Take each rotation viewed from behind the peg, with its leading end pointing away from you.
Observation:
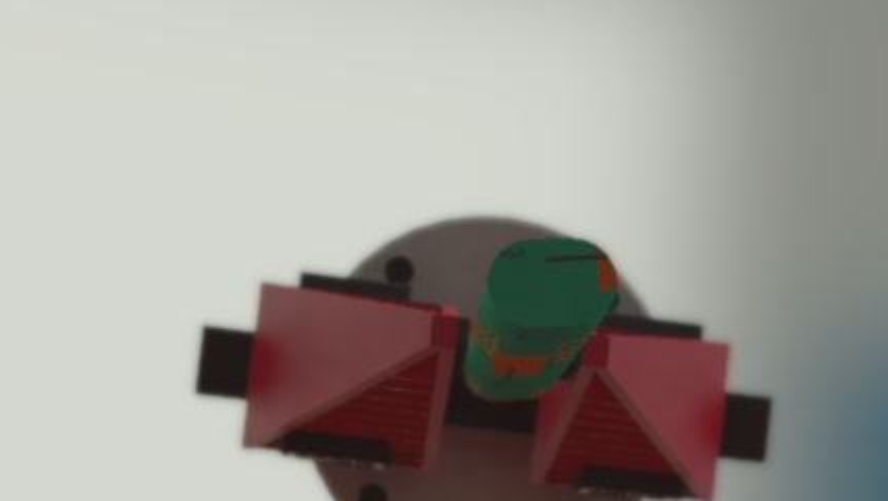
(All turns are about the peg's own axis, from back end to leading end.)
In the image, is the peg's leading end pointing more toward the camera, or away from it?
toward
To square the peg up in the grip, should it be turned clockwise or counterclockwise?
counterclockwise
